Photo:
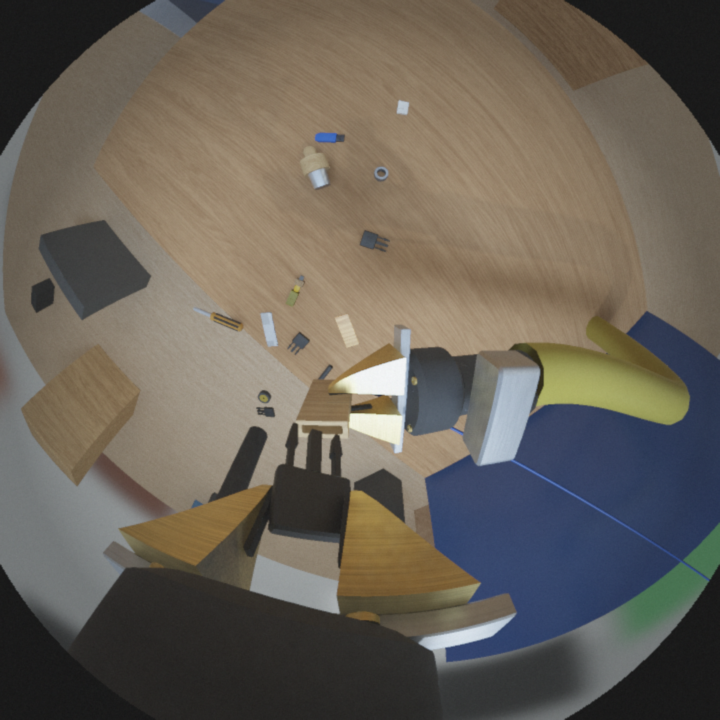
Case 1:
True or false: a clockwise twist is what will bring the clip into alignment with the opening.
False
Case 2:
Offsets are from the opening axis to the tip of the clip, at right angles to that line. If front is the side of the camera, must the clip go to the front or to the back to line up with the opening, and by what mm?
To the back, 21 mm.
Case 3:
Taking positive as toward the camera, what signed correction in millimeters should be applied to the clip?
-21 mm
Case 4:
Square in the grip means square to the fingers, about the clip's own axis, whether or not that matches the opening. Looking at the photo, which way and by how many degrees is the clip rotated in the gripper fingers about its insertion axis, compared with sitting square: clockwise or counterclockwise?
clockwise, 28°
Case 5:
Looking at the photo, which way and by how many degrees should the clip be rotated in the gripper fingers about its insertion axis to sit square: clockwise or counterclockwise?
counterclockwise, 28°
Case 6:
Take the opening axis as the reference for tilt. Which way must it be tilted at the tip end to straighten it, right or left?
right
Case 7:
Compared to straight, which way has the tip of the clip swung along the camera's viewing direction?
Toward the camera
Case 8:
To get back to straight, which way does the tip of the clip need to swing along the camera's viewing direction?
Away from the camera
